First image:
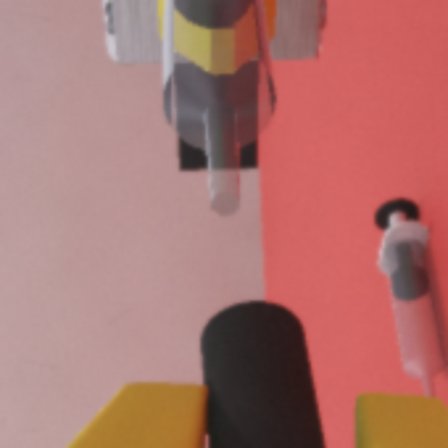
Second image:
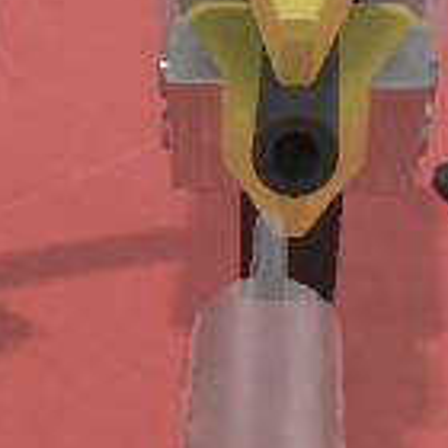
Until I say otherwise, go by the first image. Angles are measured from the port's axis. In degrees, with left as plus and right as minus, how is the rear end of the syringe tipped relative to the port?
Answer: -2.0°

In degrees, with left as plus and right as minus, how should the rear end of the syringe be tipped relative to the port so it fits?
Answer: +2.0°

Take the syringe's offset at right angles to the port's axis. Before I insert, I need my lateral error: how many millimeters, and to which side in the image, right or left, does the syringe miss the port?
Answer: 1 mm, left

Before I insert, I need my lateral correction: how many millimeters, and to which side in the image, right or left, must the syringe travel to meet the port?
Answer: 1 mm, right

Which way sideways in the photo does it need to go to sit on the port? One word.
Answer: right

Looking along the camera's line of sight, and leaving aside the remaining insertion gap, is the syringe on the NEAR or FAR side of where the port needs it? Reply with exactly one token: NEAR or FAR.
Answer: NEAR

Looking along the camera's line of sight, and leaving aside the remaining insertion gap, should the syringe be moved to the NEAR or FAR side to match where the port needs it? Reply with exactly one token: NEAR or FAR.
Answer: FAR

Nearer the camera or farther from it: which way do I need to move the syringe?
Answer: Farther from it.
